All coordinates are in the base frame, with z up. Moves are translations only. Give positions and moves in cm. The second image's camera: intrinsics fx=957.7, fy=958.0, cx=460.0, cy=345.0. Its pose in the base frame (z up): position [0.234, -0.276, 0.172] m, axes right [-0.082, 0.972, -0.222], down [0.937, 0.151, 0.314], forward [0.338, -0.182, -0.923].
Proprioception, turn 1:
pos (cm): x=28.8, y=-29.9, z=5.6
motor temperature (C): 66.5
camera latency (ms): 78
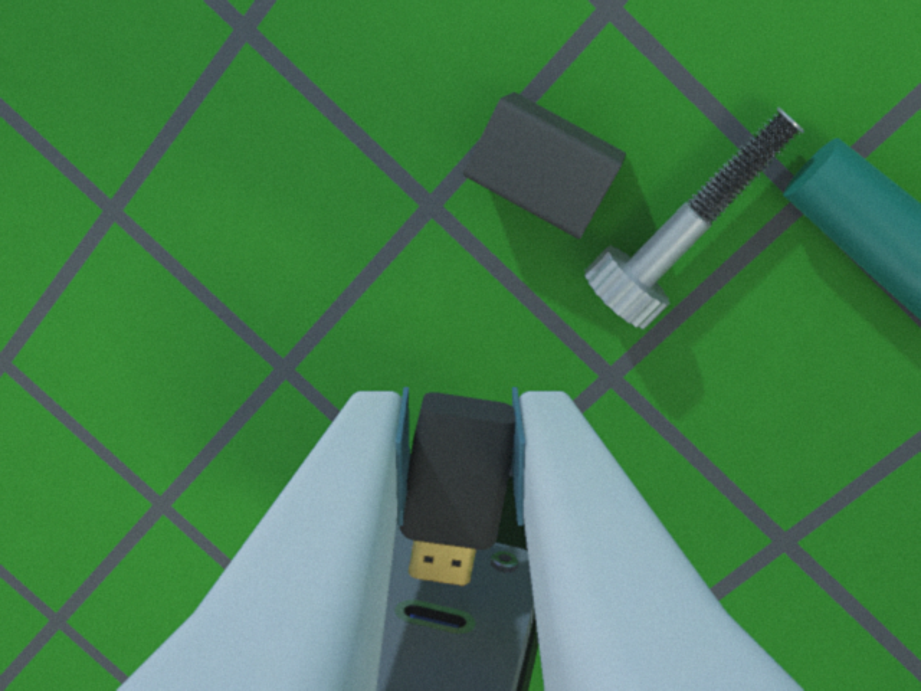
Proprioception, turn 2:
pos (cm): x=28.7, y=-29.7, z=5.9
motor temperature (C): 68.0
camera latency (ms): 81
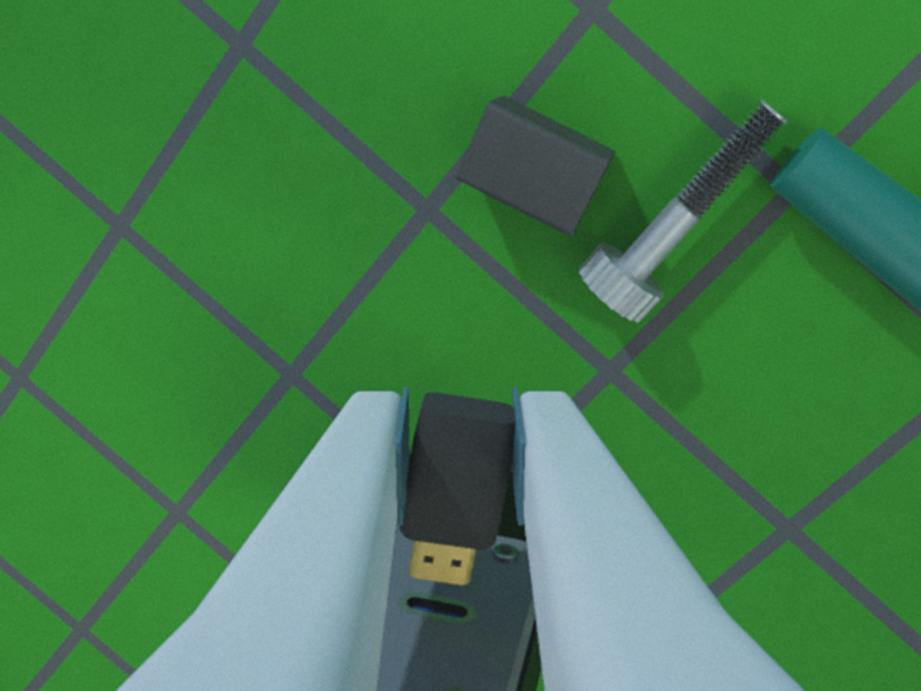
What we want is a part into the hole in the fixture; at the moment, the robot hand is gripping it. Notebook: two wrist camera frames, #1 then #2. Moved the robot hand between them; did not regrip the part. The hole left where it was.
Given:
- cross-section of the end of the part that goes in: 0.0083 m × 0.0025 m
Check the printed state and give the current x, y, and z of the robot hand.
x=28.7, y=-29.7, z=5.9
